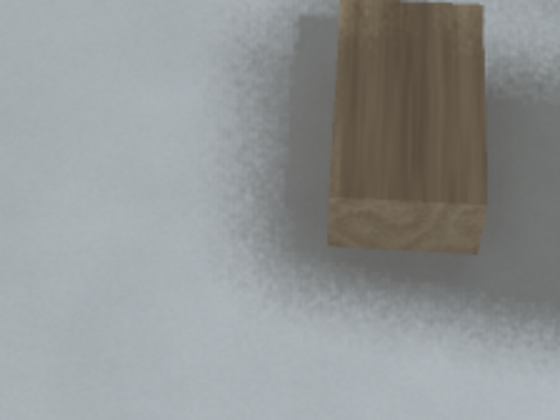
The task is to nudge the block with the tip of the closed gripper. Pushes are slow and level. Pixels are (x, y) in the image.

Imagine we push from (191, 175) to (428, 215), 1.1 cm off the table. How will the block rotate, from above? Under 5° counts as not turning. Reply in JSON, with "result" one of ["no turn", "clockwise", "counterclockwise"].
{"result": "counterclockwise"}
